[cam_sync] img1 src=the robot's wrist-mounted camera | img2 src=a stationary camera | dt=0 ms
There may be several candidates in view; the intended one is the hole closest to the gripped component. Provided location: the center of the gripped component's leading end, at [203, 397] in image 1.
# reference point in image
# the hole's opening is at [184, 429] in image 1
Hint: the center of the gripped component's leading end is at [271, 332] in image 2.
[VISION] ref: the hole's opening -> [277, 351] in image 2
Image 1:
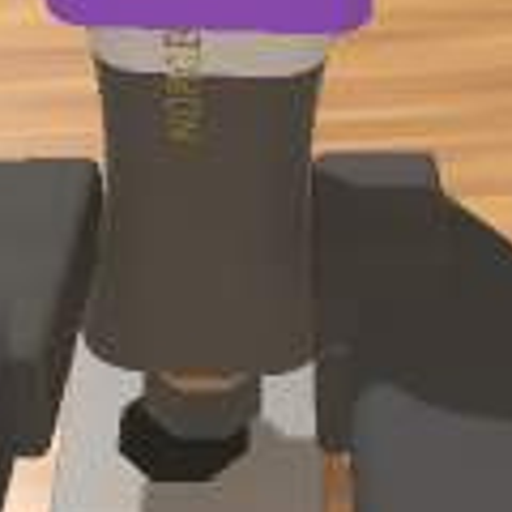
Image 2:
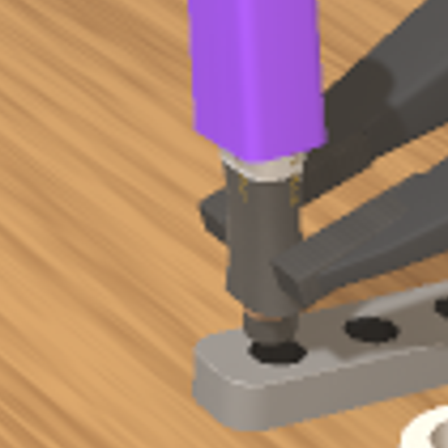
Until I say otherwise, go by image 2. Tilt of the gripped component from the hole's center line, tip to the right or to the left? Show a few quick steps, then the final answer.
Tip at [271, 332]
50 mm back along its center line: [257, 99]
If it were straight, that would be at [285, 101]
The difference has a component of 28.1 px to the left
At about 5.33 px/mm, that's 28.1 / 5.33 = 5.3 mm
Its top leans asin(5.3 / 50) = 6° that way, so its tip points to the right
So: Right
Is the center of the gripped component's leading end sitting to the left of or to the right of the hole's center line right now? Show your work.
Tip at [271, 332], hole at [277, 351]
Gap along the axis ≈ 3.5 mm
Pushed straight in, it lands at [270, 347]
Its miss has a component of 7.1 px to the left
Scale that way ≈ 5.07 px/mm
Offset = 7.1 / 5.07 = 1.4 mm
So: Left
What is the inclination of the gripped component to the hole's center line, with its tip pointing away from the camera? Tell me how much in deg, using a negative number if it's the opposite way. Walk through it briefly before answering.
If it were straight, the gripped component would be seen about 62° from end-on
It's seen about 62° from end-on
Its top leans 62 - 62 = 0°
So: 0
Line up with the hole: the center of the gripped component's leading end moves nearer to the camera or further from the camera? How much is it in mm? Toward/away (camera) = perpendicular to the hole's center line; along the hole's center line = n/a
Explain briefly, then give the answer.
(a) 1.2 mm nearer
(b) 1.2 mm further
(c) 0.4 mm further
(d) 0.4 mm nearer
Image 2: tip at [271, 332], hole at [277, 351]
Image 1: tip at [203, 397], hole at [184, 429]
Let g be the gap along the axis, d the offset away from image 2's camera, and s the offset to the right in image 2
s ≈ -1.4 mm
In image 2 it looks 3.7 mm out along the axis: 0.88 g + 0.48 d = 3.7
In image 1 it looks 2.5 mm out along the axis: 0.65 g - 0.49 d - 0.58 s = 2.5
Solving: g = 3.5 mm, d = 1.2 mm
So: a
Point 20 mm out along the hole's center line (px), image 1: [169, 261]
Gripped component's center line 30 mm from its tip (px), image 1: [209, 108]
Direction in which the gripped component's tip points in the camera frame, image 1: [-0.03, 0.86, 0.51]
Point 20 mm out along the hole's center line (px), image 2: [283, 262]
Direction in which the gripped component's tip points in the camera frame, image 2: [0.01, 0.86, 0.51]
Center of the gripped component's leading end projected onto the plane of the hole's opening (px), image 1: [205, 425]
